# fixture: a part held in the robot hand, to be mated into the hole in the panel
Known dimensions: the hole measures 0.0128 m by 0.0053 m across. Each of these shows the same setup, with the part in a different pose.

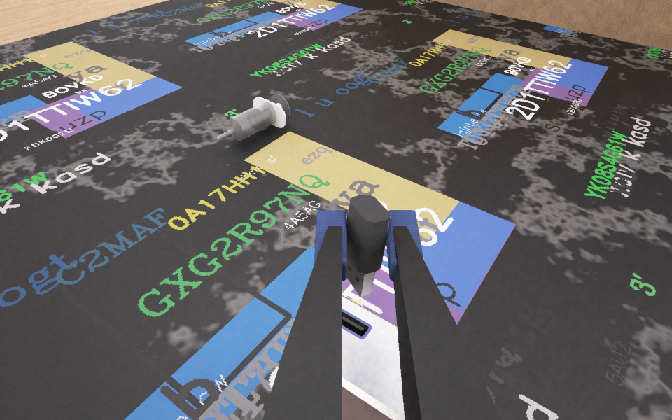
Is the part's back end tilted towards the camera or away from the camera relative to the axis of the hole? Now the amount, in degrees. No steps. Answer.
Away, 5°
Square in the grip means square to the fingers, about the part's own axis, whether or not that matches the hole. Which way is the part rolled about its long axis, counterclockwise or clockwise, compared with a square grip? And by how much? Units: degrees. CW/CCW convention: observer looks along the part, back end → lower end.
Counterclockwise, 27°
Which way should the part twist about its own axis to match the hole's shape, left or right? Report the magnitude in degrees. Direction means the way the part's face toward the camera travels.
Right, 30°
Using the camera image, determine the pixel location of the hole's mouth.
[351, 323]
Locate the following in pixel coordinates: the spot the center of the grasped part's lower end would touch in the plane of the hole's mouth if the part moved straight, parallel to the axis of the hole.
[354, 320]
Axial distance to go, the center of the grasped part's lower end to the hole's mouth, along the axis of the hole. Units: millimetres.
21.6 mm

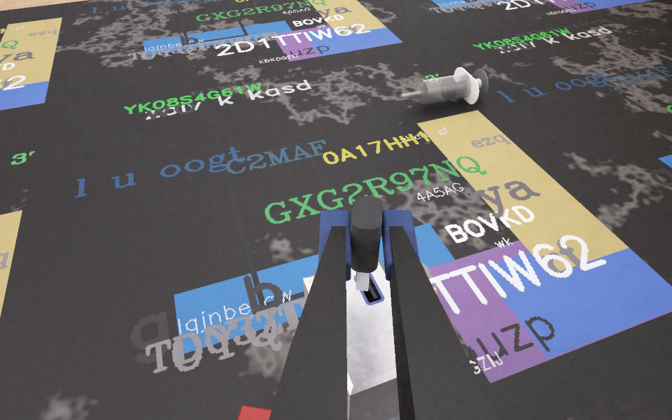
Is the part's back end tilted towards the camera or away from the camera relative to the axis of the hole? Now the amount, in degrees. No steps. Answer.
0°
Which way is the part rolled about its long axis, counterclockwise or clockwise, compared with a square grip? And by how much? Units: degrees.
Clockwise, 7°
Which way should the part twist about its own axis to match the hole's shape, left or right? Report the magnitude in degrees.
Right, 29°
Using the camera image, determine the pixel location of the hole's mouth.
[368, 287]
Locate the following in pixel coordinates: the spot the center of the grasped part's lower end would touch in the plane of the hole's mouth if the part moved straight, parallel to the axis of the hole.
[362, 295]
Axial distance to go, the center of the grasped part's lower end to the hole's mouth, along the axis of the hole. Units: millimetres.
11.6 mm

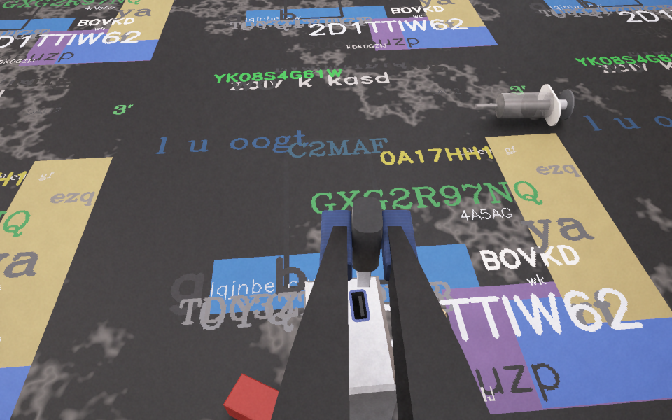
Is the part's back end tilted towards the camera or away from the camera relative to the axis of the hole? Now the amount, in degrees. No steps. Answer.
Towards, 1°
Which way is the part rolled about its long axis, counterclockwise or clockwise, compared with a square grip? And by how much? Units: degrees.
0°
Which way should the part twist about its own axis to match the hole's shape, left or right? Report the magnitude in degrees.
Right, 6°
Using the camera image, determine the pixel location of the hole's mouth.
[359, 305]
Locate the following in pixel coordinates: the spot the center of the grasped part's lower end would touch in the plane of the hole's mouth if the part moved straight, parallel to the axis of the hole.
[360, 311]
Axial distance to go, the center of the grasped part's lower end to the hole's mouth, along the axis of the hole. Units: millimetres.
27.9 mm

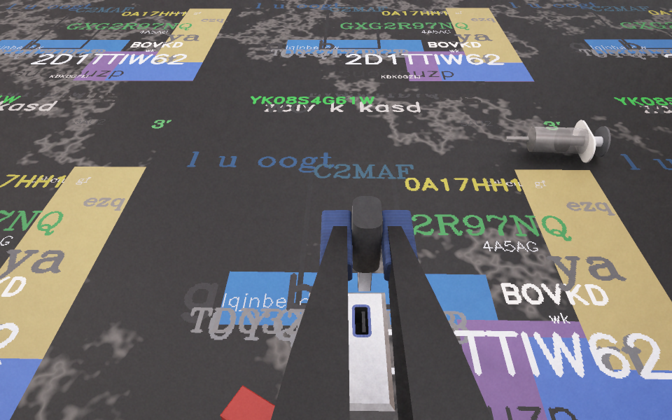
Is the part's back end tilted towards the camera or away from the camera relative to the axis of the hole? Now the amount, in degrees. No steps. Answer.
0°
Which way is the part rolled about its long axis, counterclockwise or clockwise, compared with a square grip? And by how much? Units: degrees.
0°
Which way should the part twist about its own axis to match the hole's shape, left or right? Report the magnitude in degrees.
0°
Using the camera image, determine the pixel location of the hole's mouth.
[361, 320]
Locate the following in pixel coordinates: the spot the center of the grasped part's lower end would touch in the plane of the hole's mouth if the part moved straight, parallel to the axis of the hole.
[361, 320]
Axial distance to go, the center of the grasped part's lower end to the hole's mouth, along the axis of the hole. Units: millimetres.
27.9 mm

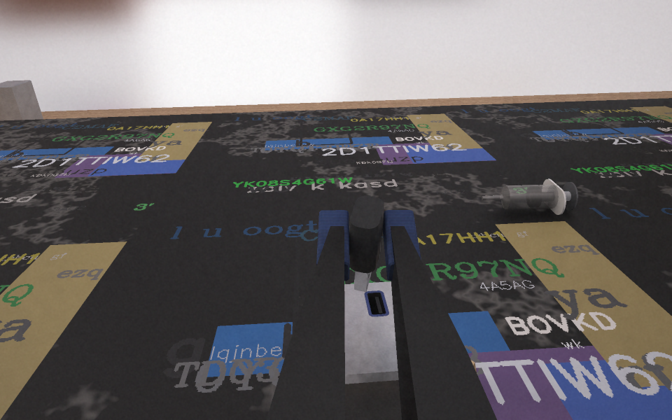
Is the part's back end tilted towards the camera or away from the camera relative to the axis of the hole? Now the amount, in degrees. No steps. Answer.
Towards, 17°
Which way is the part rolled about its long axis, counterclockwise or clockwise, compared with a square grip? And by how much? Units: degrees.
Clockwise, 14°
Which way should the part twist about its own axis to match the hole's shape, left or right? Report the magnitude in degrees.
Right, 20°
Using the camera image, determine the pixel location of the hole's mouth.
[376, 303]
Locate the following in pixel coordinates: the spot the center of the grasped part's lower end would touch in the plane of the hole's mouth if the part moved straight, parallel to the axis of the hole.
[363, 306]
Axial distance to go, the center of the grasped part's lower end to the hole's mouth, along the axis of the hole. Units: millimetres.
12.8 mm

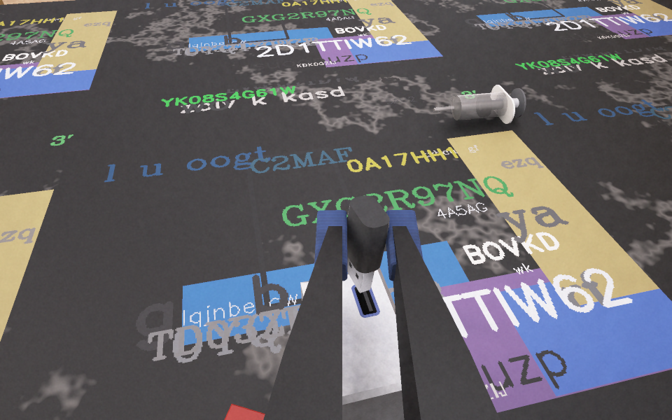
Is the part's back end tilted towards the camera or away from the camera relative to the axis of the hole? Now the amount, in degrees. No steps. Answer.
Away, 1°
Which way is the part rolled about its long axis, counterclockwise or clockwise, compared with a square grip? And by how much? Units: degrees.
Counterclockwise, 25°
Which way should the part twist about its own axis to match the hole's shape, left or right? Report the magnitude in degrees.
Left, 10°
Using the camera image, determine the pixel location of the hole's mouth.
[365, 299]
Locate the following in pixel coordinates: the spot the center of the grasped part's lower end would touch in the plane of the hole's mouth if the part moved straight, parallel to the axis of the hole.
[356, 297]
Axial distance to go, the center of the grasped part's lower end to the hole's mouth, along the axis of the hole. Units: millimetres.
11.2 mm

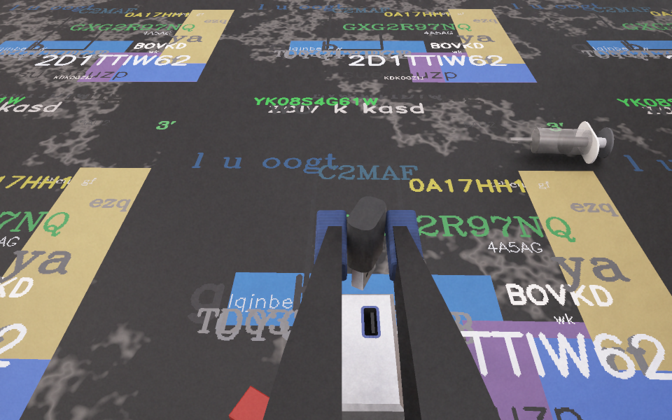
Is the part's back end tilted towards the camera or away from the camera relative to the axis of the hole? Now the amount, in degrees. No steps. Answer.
Towards, 2°
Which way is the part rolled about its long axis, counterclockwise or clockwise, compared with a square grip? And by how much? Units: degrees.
Clockwise, 26°
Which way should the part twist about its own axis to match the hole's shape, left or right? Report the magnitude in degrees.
Right, 26°
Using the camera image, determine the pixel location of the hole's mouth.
[370, 321]
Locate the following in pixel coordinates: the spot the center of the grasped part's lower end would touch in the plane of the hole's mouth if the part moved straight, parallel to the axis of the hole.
[361, 320]
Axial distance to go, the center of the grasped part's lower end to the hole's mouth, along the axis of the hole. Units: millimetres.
29.5 mm

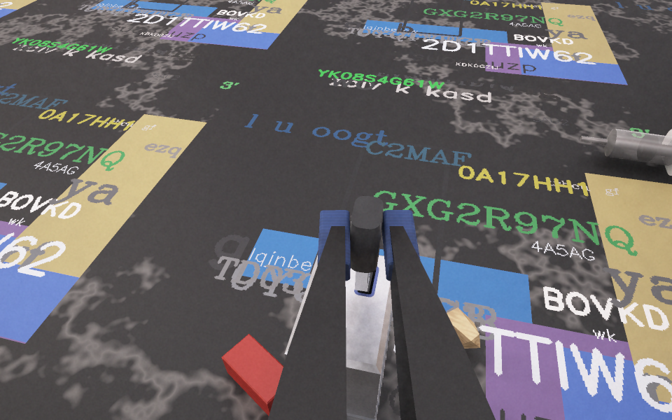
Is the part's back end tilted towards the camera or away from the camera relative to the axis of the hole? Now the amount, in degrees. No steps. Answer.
0°
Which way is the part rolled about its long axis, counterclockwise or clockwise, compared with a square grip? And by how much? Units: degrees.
Clockwise, 10°
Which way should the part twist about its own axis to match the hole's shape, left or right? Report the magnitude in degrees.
Left, 2°
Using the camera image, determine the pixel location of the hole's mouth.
[367, 280]
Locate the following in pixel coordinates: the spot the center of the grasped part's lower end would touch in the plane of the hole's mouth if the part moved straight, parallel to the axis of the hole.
[362, 291]
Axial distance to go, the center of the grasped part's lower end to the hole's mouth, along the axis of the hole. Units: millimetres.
8.2 mm
